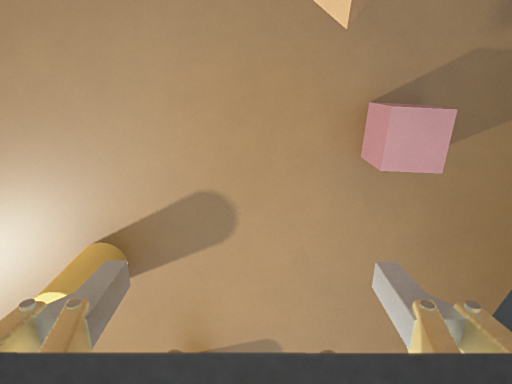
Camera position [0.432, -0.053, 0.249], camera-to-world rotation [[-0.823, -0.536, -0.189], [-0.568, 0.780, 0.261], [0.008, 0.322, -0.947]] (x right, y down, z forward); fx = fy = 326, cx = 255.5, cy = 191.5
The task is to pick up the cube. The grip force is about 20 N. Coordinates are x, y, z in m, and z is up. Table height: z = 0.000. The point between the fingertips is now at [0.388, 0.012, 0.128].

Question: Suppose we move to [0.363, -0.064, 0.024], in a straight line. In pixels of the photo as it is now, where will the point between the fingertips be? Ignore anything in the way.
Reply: [344, 128]

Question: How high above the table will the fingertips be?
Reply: 0.024 m

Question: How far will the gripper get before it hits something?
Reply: About 0.110 m
